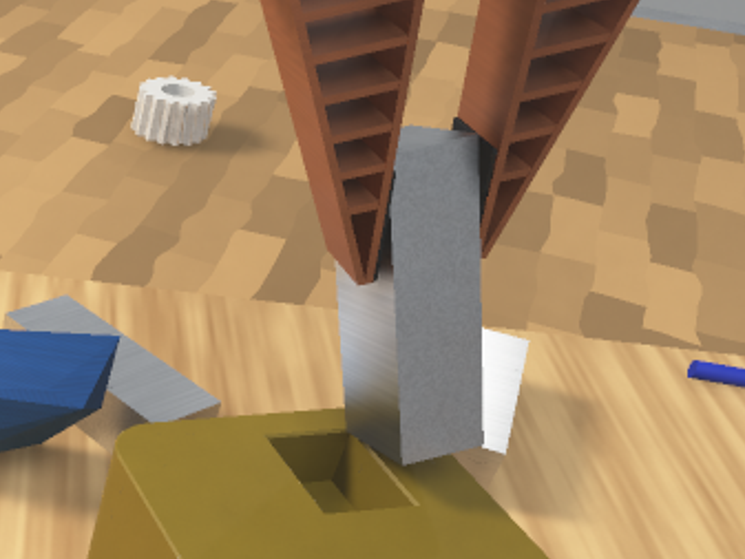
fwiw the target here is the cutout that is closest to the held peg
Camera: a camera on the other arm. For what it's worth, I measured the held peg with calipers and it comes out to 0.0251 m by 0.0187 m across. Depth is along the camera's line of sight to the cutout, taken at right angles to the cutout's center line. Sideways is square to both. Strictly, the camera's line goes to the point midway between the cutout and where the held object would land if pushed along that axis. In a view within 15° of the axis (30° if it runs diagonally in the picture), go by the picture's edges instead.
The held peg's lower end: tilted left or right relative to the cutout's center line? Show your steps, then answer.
Lower end at (412, 437)
50 mm back along its center line: (403, 226)
If it were straight, that would be at (498, 243)
The difference has a component of 96.3 px left
At about 5.16 px/mm, that's 96.3 / 5.16 = 18.7 mm
Its back end leans asin(18.7 / 50) = 22° that way, so its lower end points right
Answer: Right
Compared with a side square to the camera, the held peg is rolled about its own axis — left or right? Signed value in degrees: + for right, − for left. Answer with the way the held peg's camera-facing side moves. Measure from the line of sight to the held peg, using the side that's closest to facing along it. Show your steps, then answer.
Across its lower end, its midline runs from (372, 447) to (451, 428)
Square to the camera, that would run from (367, 440) to (457, 435)
So it's rolled about 29° right
Answer: 29
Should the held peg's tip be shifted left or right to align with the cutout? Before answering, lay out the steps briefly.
Lower end at (412, 437), cutout at (339, 468)
Gap along the axis ≈ 7.3 mm
Pushed straight in, it lands at (400, 462)
Its miss has a component of 54.4 px right
Scale that way ≈ 4.61 px/mm
Offset = 54.4 / 4.61 = 11.8 mm
Answer: Left
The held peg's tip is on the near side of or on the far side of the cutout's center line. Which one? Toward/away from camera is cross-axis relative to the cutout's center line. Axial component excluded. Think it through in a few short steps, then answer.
Lower end at (412, 437), cutout at (339, 468)
Gap along the axis ≈ 7.3 mm
Pushed straight in, it lands at (400, 462)
Its miss has a component of 25.4 px to the far side
Scale that way ≈ 2.36 px/mm
Offset = 25.4 / 2.36 = 10.8 mm
Answer: Far side
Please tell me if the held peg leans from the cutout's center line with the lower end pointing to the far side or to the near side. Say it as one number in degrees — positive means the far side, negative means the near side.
-7
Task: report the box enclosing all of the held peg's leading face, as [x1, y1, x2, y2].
[346, 412, 483, 465]
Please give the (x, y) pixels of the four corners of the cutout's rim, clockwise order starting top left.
(267, 436), (351, 429), (415, 503), (325, 512)
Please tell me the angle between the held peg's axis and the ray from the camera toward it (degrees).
67°
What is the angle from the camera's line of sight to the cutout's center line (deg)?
56°
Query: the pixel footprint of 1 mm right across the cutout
4.6
